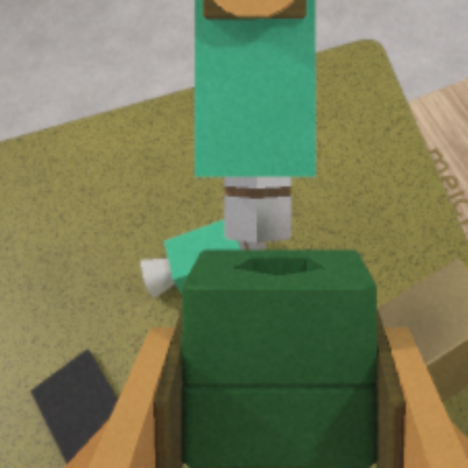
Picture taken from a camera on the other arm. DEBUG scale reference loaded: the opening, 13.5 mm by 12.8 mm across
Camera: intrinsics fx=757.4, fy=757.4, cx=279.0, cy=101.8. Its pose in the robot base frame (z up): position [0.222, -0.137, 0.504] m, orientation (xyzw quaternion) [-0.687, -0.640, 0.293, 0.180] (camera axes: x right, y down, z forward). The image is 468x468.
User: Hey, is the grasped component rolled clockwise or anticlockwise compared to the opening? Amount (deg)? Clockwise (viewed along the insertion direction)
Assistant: 2 deg clockwise
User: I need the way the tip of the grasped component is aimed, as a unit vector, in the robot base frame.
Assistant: [0.78, -0.11, -0.62]
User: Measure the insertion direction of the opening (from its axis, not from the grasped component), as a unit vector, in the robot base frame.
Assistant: [0.78, -0.11, -0.62]
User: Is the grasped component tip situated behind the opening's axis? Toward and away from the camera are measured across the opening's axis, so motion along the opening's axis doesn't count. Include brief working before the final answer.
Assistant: Tip at (258, 237), opening at (279, 265)
Gap along the axis ≈ 0.2 mm
Pushed straight in, it lands at (258, 238)
Its miss has a component of 26.7 px away from the viewer
Scale that way ≈ 1.16 px/mm
Offset = 26.7 / 1.16 = 23.0 mm
=> Yes
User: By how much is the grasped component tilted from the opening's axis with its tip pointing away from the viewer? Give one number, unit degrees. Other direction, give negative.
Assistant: 0
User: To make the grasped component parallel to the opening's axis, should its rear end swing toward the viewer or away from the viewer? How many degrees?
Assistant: 0 deg
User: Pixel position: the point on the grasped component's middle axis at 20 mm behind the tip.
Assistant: (258, 123)
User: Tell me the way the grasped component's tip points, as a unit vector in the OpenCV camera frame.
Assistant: [0.00, 1.00, -0.01]
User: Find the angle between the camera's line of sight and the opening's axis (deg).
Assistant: 78
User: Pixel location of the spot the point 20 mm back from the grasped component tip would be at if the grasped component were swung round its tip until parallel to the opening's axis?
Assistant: (258, 123)
